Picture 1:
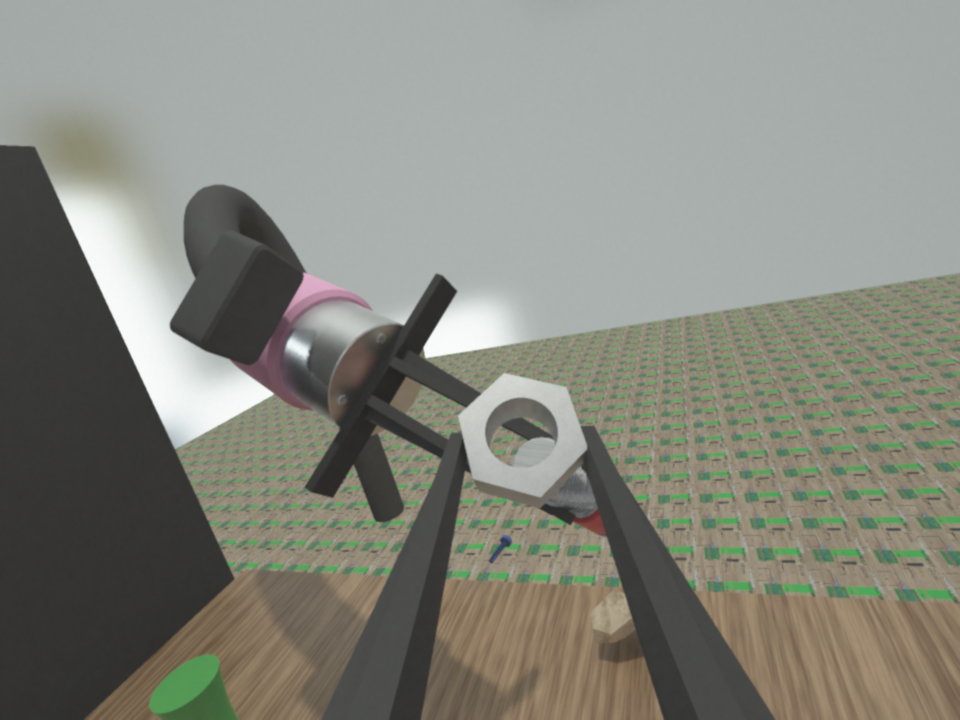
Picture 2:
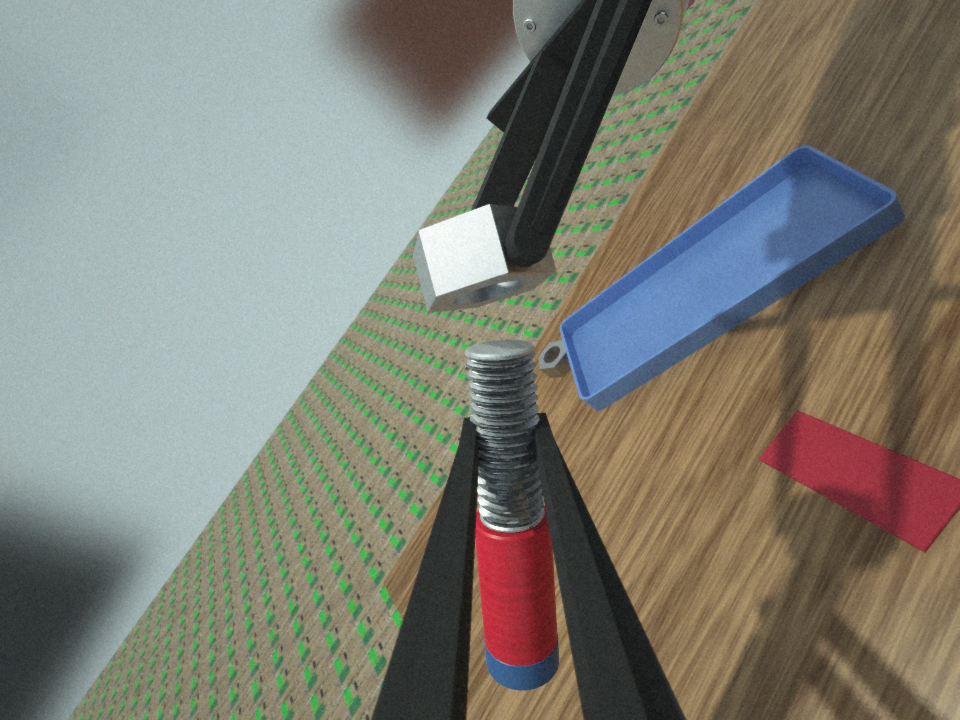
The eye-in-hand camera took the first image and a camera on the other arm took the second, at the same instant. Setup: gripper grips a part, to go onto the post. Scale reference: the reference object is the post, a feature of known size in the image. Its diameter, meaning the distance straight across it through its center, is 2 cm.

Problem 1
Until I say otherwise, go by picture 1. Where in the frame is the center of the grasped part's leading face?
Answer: (522, 448)
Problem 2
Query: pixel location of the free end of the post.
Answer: (538, 465)
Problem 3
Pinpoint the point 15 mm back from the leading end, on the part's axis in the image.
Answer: (521, 433)
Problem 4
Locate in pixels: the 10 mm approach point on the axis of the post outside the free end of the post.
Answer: (528, 458)
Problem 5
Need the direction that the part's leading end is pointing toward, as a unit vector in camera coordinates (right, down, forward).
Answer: [0.09, 0.45, 0.89]
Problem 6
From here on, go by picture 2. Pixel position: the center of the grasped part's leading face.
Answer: (490, 293)
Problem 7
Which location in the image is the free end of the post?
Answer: (499, 346)
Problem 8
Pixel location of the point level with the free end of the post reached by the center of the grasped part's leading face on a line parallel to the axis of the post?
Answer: (494, 347)
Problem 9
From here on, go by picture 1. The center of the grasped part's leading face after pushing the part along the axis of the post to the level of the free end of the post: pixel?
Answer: (538, 460)
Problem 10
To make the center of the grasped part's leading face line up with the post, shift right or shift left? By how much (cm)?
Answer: 0.0 cm
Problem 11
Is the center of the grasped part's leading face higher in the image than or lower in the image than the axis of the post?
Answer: Higher
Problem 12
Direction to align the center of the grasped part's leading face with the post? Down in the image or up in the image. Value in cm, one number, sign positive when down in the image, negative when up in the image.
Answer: +0.2
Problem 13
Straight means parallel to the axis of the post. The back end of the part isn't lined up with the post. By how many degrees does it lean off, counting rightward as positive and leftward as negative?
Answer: +20°
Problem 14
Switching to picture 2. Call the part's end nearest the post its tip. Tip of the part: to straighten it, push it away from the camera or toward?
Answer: Away
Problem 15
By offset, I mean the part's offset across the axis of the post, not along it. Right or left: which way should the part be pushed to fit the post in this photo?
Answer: It should be pushed to the right.
